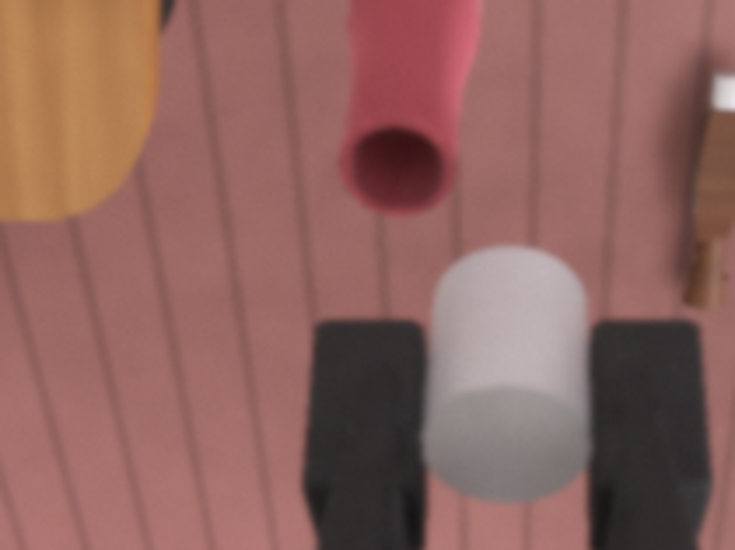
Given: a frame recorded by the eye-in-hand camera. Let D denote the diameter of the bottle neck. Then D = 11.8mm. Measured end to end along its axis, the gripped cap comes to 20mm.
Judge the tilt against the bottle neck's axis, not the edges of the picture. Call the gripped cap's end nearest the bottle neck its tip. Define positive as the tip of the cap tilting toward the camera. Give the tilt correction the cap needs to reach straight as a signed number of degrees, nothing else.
-2.6

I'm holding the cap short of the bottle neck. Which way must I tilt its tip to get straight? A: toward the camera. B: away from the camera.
B

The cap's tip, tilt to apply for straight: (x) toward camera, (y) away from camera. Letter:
y

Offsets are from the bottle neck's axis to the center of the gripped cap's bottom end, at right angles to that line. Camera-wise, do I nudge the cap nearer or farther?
nearer

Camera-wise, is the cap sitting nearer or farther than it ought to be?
farther

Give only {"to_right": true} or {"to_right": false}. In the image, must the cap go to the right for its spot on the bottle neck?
{"to_right": false}

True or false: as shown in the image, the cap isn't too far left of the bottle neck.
True

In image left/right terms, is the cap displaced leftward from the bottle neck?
No
